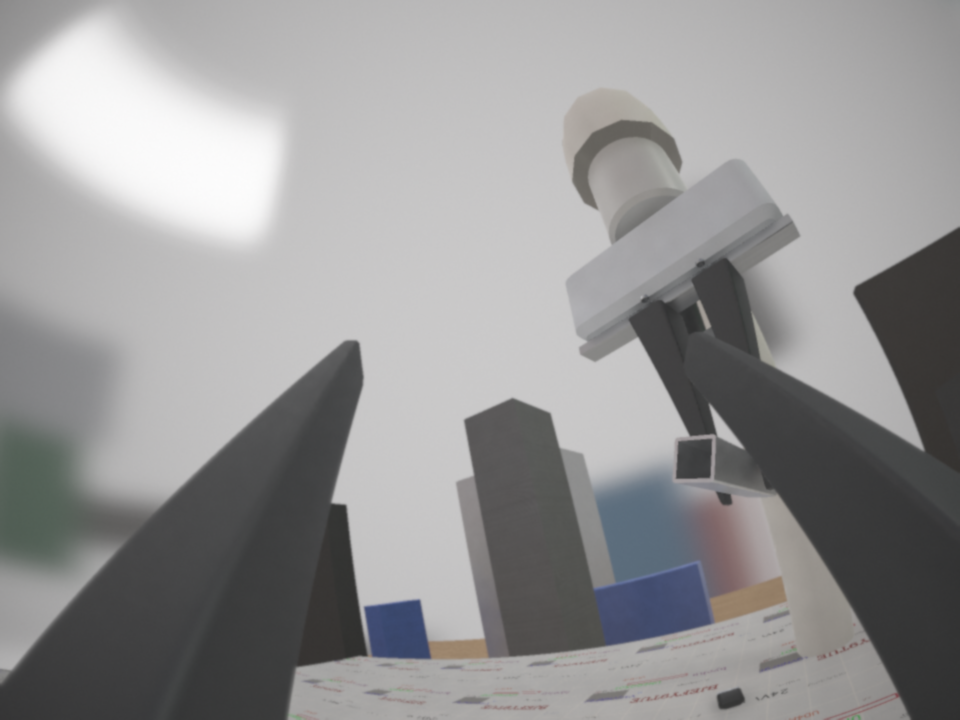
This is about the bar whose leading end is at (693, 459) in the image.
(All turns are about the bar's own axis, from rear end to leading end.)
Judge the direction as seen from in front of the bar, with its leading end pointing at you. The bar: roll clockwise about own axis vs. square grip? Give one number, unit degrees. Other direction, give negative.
18
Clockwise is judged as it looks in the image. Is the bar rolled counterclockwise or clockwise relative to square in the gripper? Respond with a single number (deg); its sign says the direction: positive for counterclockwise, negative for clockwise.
-18
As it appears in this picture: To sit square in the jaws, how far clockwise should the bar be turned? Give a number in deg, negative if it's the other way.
-18
